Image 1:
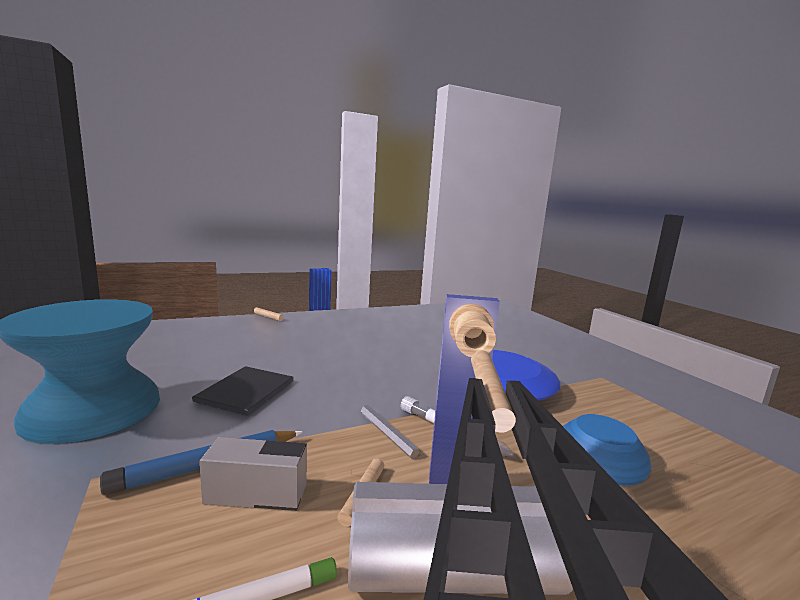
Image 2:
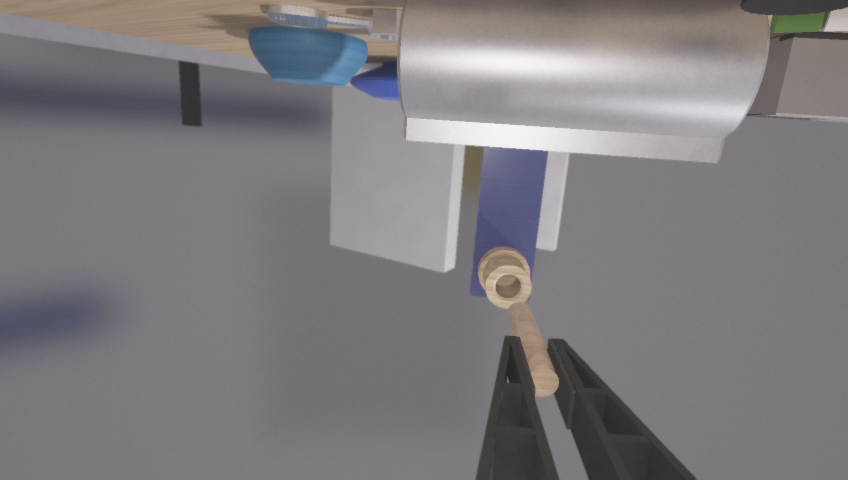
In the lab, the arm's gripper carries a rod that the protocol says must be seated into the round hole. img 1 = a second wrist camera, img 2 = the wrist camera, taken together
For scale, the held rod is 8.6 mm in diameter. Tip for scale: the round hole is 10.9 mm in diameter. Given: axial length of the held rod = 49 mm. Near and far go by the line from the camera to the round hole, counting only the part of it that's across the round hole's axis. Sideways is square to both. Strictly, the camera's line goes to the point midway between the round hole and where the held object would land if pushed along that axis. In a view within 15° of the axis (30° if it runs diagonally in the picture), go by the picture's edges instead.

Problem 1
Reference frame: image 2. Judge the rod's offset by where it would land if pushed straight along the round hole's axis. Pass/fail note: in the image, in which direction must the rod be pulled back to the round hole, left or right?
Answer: Left
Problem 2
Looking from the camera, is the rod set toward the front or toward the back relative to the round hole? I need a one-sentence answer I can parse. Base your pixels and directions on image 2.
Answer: It is set toward the back.
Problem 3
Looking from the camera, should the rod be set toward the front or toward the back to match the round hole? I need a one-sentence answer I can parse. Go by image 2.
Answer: It should be set toward the front.
